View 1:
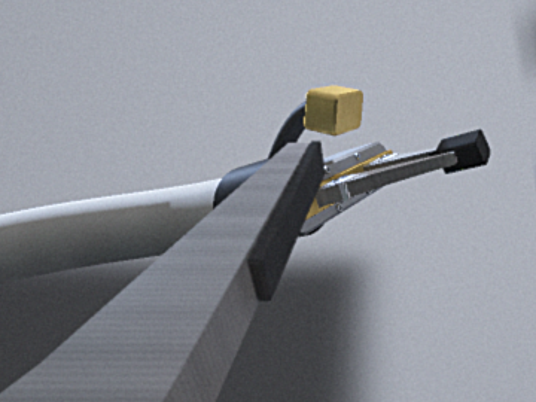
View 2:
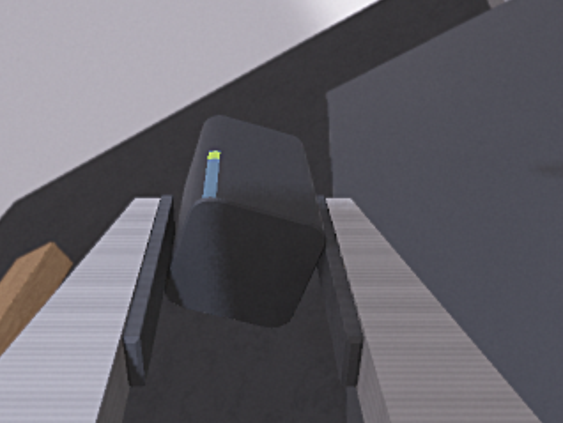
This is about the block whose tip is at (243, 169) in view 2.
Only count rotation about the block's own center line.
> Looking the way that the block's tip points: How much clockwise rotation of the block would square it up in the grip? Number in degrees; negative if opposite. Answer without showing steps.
-17
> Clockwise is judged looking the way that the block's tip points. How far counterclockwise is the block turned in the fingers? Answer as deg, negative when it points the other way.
-17
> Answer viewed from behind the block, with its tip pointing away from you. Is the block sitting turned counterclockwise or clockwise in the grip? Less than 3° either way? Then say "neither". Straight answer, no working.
Clockwise
